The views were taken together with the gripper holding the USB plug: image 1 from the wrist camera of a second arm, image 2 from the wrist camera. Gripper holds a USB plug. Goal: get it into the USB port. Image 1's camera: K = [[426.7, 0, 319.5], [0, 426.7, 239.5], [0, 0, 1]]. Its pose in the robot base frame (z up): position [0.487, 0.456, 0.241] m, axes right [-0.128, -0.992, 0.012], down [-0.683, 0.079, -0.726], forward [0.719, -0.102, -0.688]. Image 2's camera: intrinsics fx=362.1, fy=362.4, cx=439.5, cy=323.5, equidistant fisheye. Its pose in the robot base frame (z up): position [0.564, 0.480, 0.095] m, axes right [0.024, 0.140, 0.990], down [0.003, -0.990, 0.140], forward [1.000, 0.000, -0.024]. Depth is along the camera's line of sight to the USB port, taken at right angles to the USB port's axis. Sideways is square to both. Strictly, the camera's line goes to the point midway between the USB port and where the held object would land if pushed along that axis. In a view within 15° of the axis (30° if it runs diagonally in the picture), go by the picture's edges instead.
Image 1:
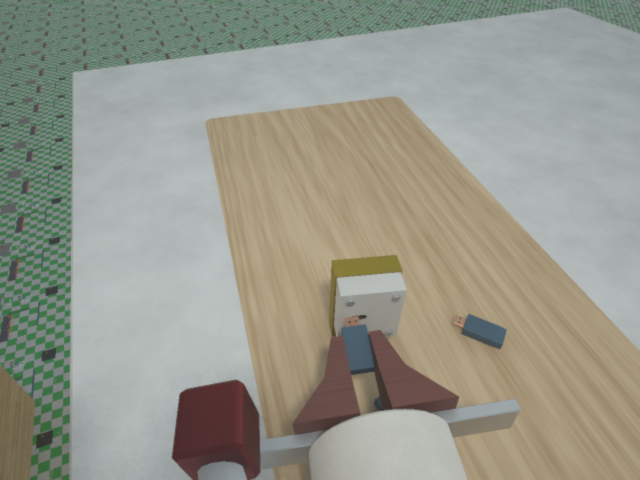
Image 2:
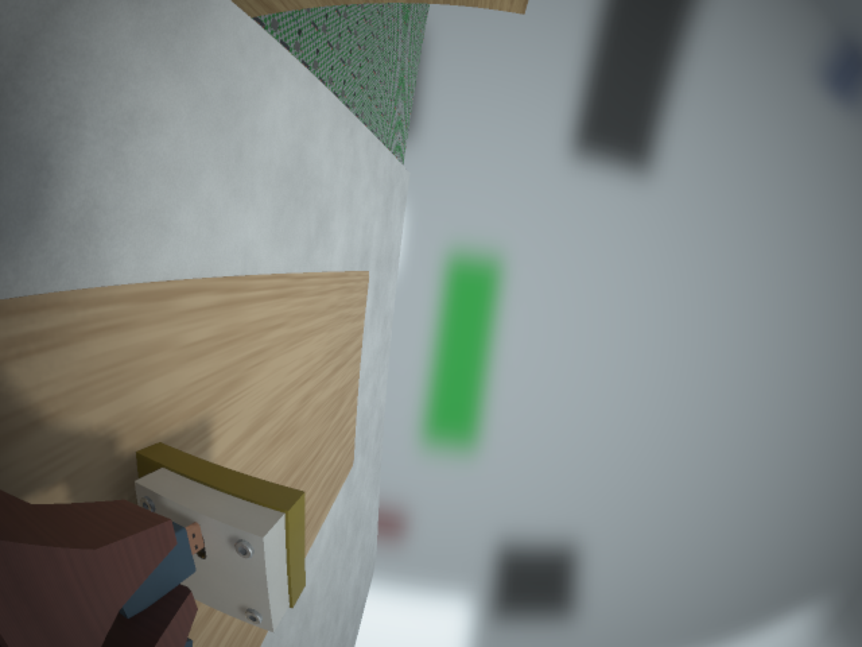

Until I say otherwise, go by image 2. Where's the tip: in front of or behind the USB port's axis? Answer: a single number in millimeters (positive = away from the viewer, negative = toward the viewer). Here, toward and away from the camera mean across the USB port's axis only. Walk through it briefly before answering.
Image 2: tip at x=199, y=534, USB port at x=199, y=545
Image 1: tip at x=351, y=317, USB port at x=358, y=317
Let g be the gap along the axis, d the offset away from image 2's camera, and s the offset downward in image 2
s ≈ -2.1 mm
In image 2 it looks -2.1 mm out along the axis: 0.79 g + 0.61 d + 0.01 s = -2.1
In image 1 it looks -4.0 mm across the axis (right is positive): 0.6 d + 0.8 s = -4.0
Solving: g = 0.4 mm, d = -3.9 mm
Final answer: -3.9
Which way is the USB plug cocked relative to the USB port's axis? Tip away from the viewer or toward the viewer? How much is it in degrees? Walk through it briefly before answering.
If it were straight, the USB plug would be seen about 51° from end-on
It's seen about 56° from end-on
Its tail end leans 56 - 51 = 5° away from the viewer, so its tip points toward the viewer
Final answer: Toward, 5°
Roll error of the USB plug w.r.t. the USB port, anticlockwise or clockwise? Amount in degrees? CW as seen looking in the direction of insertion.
Anticlockwise, 5°
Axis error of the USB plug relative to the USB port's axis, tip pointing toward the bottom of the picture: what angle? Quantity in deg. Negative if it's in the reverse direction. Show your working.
Tip at x=199, y=534
10 mm back along its center line: x=175, y=550
If it were straight, that would be at x=178, y=552
The difference has a component of 3.4 px toward the top of the picture
At about 4.12 px/mm, that's 3.4 / 4.12 = 0.8 mm
Its tail end leans asin(0.8 / 10) = 5° that way, so its tip points toward the bottom of the picture
Final answer: 5
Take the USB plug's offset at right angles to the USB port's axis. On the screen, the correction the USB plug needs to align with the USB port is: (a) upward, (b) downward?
(b) downward
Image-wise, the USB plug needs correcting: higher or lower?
Lower
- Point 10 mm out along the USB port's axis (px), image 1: x=361, y=331
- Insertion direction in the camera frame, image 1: [-0.13, -0.68, 0.72]
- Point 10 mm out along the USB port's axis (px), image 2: x=178, y=563
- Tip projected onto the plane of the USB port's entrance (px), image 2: x=200, y=534
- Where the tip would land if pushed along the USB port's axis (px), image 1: x=351, y=317
